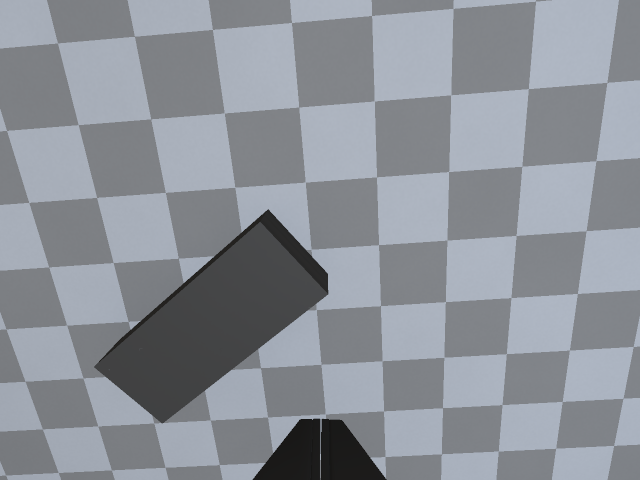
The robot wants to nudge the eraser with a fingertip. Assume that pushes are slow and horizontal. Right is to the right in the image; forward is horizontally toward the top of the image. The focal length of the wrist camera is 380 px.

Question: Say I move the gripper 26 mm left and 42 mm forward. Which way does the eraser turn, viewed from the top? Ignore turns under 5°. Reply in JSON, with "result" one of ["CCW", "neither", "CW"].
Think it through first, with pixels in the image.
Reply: The push goes from (320, 426) to (214, 286).
In the image, it goes mostly up.
The center of mass is at (213, 319). Projected to the push's height, it's at (211, 323).
The push's line passes right of the center of mass.
Pushing up, right of the center of mass, turns it counterclockwise.
Answer: {"result": "CCW"}

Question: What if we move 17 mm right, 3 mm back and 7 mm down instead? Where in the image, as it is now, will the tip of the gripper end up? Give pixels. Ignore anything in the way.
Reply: (377, 416)
